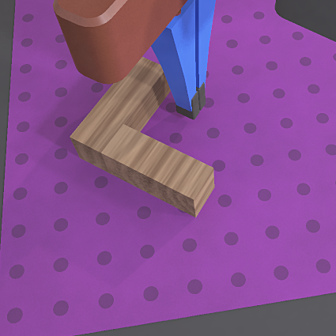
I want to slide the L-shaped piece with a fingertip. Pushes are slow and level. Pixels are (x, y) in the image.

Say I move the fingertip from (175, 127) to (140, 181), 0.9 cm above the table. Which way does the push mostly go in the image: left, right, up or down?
down

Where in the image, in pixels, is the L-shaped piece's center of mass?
(139, 138)

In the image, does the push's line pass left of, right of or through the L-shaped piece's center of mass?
Right of it

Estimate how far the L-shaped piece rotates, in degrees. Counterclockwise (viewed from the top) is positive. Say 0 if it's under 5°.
-22
